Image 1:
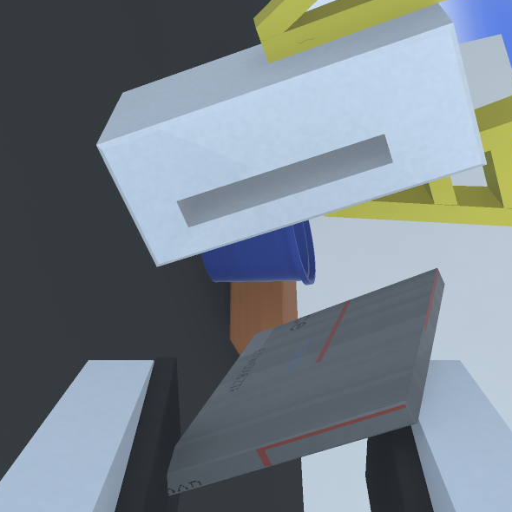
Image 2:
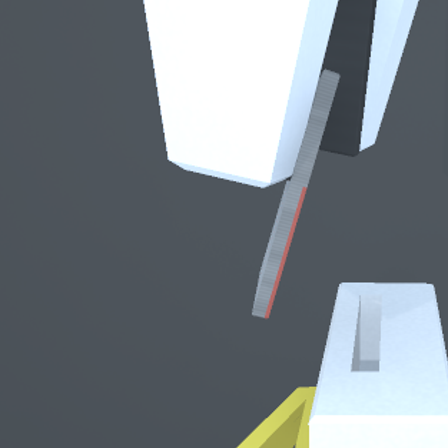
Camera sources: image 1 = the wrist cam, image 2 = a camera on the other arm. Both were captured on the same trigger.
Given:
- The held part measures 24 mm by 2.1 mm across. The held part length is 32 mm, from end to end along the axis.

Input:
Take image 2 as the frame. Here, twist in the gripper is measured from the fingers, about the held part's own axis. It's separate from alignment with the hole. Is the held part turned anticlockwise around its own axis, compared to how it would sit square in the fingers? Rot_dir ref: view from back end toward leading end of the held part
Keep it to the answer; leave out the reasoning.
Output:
Yes

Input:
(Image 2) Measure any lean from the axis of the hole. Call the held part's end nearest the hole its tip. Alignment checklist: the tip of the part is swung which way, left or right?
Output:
left

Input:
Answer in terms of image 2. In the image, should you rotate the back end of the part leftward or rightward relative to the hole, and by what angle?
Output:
Leftward, 17°

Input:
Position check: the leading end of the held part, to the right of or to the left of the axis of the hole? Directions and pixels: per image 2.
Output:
Left

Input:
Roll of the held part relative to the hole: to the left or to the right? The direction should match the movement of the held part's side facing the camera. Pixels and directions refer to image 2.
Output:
Right

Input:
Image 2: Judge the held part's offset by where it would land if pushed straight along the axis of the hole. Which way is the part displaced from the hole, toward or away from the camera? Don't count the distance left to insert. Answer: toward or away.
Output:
toward

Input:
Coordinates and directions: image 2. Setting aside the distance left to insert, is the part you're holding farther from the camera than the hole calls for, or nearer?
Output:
Nearer

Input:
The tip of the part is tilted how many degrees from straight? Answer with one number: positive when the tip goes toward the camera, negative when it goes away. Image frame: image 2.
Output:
+9°

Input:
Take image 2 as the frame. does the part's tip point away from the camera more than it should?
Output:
no
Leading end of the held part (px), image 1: [346, 309]
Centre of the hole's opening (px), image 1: [283, 182]
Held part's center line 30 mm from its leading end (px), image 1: [282, 440]
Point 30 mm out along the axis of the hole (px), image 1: [286, 332]
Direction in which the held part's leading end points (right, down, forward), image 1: [0.26, -0.30, 0.92]
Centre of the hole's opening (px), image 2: [368, 328]
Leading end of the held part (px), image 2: [263, 292]
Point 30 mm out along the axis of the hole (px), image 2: [370, 133]
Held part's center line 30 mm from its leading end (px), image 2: [321, 94]
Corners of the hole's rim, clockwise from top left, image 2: [360, 294], [382, 294], [379, 371], [350, 371]
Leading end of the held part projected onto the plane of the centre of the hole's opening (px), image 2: [265, 334]
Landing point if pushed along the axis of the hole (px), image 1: [342, 279]
